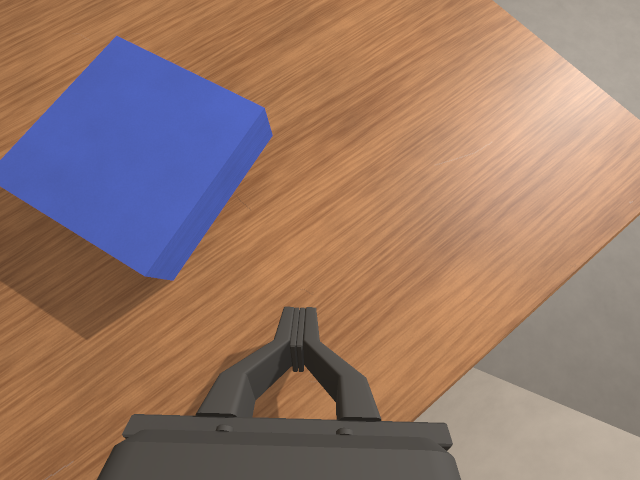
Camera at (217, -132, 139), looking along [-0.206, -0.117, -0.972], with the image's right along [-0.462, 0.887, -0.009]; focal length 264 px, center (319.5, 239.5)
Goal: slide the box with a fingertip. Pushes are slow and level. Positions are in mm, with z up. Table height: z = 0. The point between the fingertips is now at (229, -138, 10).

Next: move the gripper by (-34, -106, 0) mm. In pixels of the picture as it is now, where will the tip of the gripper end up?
(158, 168)

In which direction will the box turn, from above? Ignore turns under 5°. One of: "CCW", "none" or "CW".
none
